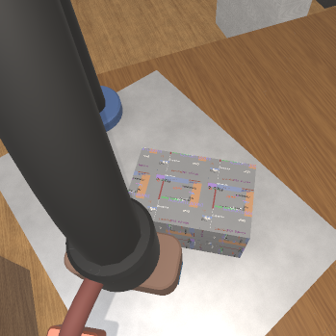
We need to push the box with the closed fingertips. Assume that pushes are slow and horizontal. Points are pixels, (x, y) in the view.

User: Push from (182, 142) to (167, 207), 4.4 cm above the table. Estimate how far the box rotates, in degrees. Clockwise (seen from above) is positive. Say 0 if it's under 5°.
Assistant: -35
